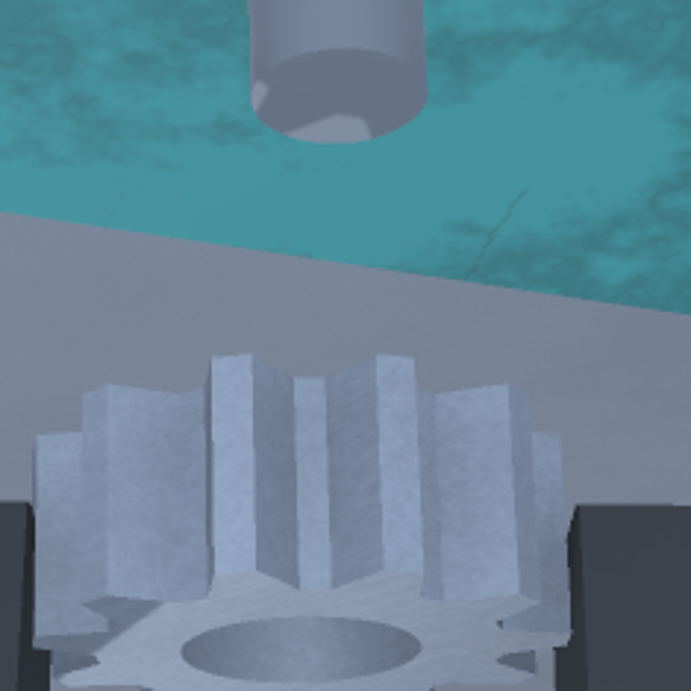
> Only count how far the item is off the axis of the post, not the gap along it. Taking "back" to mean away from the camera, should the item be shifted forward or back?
forward

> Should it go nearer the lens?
Yes

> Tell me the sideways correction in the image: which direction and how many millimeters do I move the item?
Right, 3.1 mm

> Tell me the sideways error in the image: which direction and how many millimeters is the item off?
Left, 3.1 mm

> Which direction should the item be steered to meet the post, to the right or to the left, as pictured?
It should be steered to the right.

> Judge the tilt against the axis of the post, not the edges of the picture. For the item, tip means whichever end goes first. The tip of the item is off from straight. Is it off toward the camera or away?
toward

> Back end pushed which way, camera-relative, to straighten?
Toward the camera.

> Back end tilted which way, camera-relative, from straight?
Away from the camera.
